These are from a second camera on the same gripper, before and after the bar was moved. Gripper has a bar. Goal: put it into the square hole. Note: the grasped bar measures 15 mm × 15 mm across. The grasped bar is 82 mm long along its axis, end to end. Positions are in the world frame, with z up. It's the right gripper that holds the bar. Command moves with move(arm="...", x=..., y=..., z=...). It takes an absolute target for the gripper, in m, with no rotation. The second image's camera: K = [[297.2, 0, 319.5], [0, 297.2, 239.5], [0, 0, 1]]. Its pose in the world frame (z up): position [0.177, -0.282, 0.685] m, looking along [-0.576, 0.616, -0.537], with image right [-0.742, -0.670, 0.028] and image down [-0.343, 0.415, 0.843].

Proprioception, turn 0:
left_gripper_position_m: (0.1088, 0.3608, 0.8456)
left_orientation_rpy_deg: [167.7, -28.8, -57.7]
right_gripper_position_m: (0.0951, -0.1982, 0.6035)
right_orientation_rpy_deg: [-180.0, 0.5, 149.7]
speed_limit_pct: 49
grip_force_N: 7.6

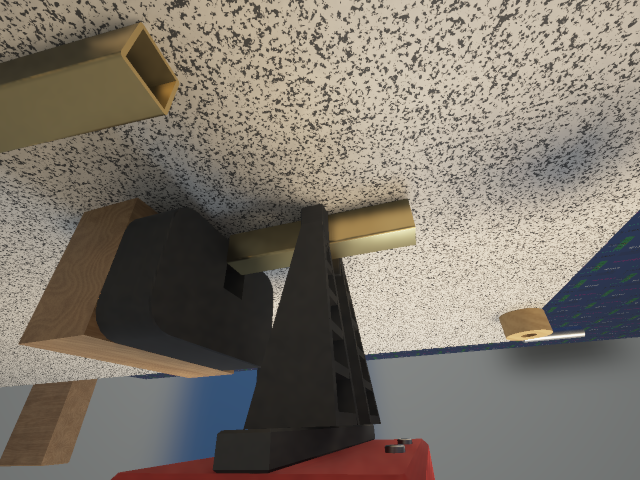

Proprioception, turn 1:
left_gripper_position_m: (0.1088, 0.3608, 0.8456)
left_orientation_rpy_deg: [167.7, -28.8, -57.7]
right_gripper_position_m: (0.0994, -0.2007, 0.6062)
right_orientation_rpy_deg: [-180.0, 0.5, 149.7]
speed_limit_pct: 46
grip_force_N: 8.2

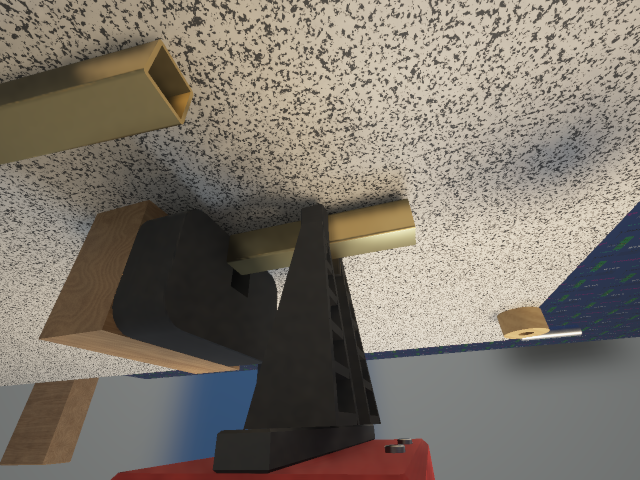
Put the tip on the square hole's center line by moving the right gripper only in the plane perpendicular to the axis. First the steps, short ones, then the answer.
Now at (0.0994, -0.2007, 0.6062)
Move by (-0.0063, 0.0037, 0.0083)
x: 0.0994 - 0.0063 = 0.0931
y: -0.2007 + 0.0037 = -0.1970
z: 0.6062 + 0.0083 = 0.6145
Final answer: move(arm="right", x=0.0931, y=-0.1970, z=0.6145)
